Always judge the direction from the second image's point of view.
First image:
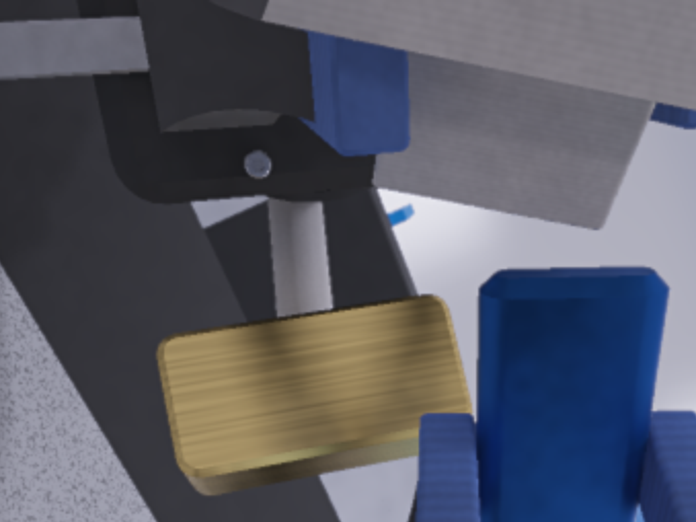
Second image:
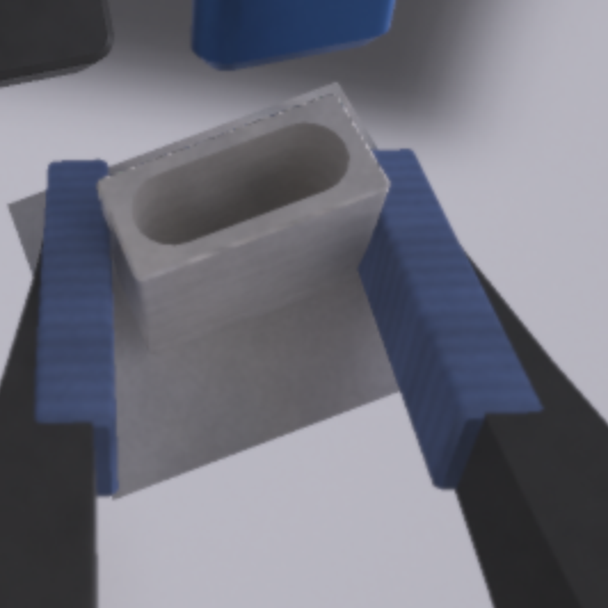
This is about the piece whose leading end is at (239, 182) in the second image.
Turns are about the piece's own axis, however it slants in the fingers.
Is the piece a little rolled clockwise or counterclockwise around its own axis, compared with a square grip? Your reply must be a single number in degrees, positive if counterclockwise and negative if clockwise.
18.4

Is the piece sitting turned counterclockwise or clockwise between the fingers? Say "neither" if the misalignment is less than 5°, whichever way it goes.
Counterclockwise

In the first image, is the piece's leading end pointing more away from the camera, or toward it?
Away
